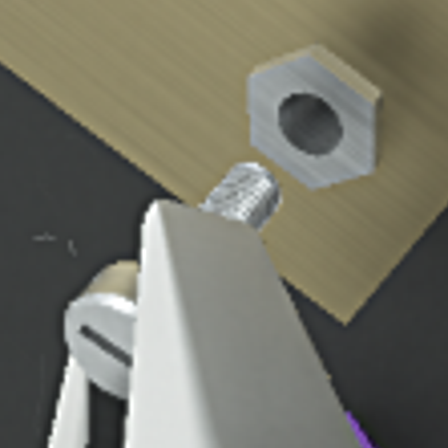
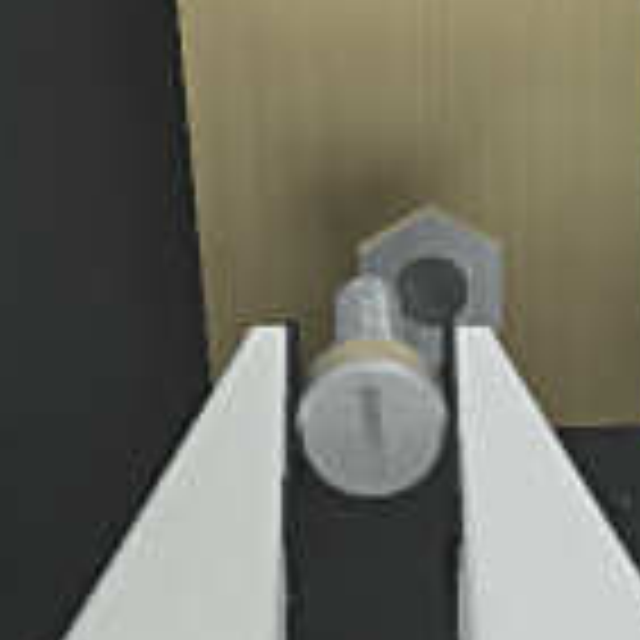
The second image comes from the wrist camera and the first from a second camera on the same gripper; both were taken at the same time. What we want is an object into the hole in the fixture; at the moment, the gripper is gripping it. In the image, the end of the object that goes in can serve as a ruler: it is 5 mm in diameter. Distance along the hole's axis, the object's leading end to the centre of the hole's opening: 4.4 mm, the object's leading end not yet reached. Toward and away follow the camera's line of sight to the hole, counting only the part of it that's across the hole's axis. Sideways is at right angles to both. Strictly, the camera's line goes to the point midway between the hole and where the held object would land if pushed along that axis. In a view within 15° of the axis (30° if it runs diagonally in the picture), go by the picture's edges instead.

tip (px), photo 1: (255, 187)
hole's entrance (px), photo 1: (309, 124)
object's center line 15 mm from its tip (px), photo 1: (168, 293)
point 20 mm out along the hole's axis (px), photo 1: (194, 265)
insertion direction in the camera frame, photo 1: [0.43, -0.60, 0.67]
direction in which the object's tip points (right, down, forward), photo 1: [0.43, -0.59, 0.68]
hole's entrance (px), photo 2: (431, 291)
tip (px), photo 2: (366, 307)
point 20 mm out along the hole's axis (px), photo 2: (441, 394)
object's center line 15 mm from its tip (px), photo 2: (370, 386)
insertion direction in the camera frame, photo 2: [-0.07, -0.43, 0.90]
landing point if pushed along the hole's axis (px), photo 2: (366, 287)
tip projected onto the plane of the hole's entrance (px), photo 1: (279, 159)
